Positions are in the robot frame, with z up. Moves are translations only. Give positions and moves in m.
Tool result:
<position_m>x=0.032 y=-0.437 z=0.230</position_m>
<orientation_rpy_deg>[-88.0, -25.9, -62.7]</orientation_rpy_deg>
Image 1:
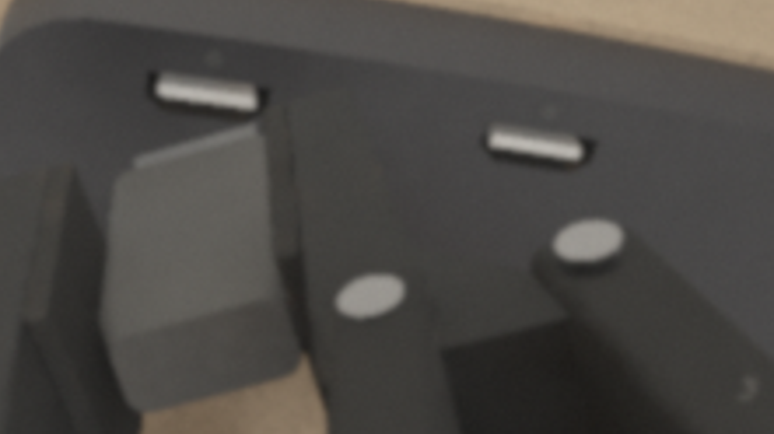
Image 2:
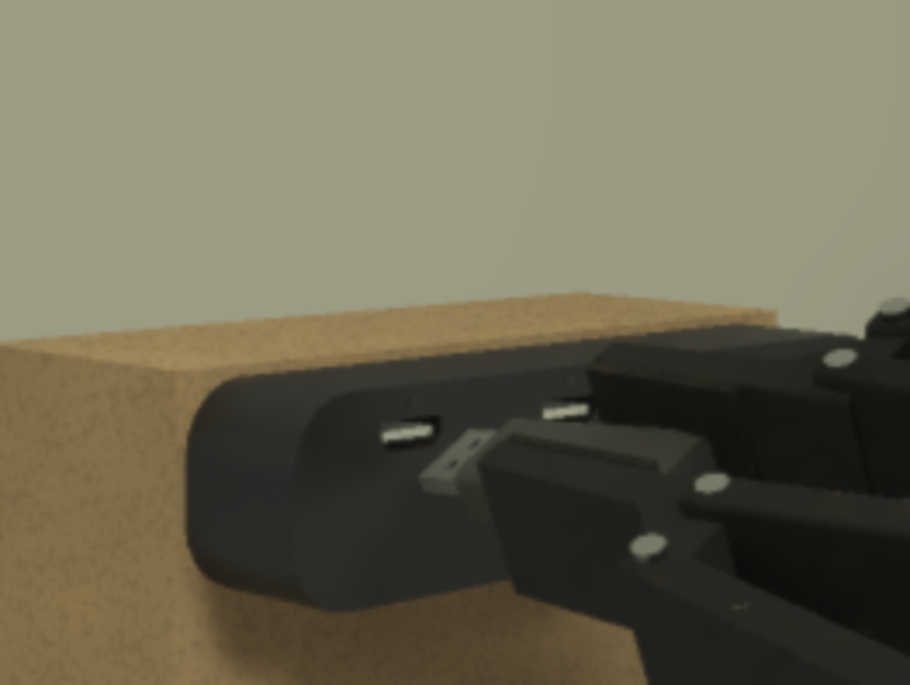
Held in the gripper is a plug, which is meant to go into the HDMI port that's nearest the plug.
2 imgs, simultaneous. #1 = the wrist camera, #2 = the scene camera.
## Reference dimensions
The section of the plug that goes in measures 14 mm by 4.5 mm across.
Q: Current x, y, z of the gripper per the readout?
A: x=0.032 y=-0.437 z=0.230
